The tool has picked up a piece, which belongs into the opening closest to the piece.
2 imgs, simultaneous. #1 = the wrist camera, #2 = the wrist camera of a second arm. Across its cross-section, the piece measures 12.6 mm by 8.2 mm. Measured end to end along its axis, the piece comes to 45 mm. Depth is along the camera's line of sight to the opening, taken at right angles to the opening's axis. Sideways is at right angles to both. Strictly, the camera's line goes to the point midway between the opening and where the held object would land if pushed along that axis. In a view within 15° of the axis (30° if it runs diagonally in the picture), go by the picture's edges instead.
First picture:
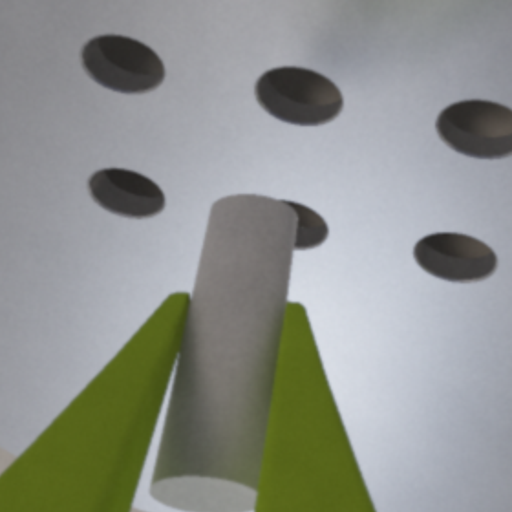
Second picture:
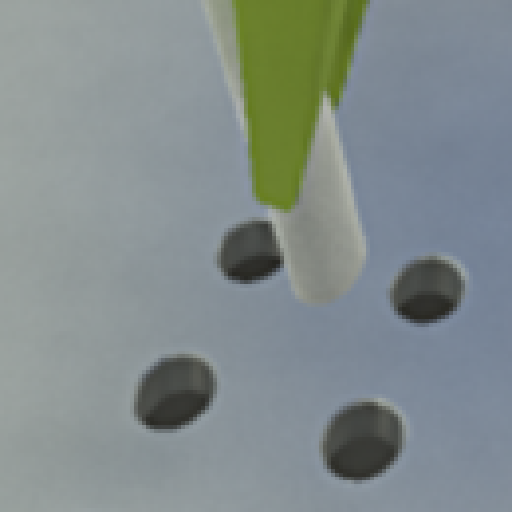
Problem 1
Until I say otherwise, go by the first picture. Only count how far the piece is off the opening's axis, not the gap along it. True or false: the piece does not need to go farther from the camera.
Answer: True
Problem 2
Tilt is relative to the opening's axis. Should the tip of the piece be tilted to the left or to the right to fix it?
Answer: The tip should be tilted to the right.
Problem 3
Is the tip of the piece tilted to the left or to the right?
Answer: The tip is tilted to the left.
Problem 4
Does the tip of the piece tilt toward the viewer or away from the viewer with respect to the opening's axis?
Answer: Toward
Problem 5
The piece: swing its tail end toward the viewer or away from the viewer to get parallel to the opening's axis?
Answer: Toward
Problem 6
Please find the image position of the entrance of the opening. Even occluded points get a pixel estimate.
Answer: [298, 96]
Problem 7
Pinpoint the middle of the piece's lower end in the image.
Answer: [253, 214]
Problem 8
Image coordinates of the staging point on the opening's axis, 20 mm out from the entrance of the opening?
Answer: [268, 156]
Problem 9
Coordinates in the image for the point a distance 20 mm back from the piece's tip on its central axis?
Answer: [235, 323]
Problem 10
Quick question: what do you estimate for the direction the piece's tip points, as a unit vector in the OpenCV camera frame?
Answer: [0.05, -0.69, 0.72]
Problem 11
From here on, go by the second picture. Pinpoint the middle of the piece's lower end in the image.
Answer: [329, 265]
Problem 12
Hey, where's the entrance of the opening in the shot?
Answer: [363, 438]
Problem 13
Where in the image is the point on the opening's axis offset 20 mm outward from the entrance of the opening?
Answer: [369, 325]
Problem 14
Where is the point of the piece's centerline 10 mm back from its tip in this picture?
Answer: [311, 203]
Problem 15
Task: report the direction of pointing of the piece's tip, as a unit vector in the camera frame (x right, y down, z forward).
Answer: [0.20, 0.60, 0.78]
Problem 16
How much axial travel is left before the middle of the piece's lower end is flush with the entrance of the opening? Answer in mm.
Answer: 28.2 mm
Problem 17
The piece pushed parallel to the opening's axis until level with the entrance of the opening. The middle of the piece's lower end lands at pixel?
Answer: [325, 430]
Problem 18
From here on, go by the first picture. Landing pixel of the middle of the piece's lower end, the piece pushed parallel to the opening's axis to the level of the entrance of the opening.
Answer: [298, 123]
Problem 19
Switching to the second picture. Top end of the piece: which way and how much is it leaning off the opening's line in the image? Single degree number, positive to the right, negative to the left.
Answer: -12°
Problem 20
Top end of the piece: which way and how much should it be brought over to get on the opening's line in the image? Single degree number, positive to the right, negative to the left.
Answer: 12°
